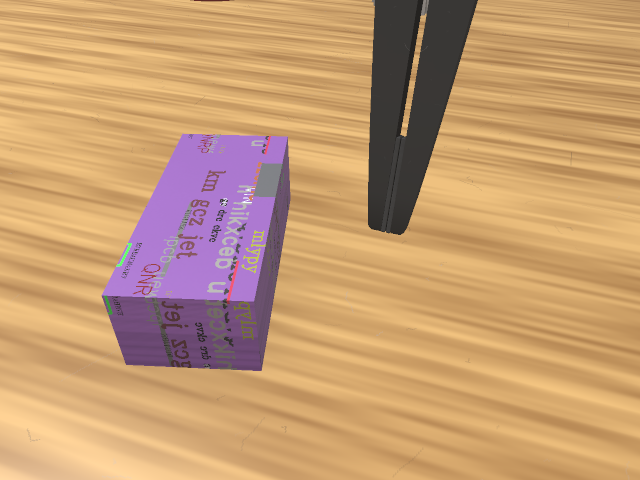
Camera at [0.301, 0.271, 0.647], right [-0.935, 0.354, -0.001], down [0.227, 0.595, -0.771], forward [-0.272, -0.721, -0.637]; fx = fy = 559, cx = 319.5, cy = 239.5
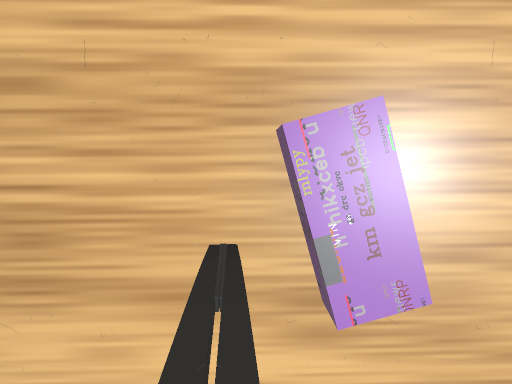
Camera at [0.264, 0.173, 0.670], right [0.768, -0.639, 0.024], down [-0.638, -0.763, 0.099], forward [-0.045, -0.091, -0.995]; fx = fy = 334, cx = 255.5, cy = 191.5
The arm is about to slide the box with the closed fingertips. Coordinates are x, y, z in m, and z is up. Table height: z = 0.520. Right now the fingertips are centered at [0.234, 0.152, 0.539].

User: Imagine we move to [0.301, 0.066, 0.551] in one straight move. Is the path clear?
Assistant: No

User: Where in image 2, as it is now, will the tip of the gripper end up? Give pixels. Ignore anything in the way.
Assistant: [502, 313]

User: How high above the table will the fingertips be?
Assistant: 0.031 m

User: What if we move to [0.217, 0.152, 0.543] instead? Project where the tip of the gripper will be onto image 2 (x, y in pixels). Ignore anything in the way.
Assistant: [191, 278]

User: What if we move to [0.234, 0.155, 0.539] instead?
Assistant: [218, 243]

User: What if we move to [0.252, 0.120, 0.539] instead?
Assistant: [307, 279]

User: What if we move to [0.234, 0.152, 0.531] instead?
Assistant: [225, 244]

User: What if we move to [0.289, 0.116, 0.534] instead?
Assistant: [381, 226]
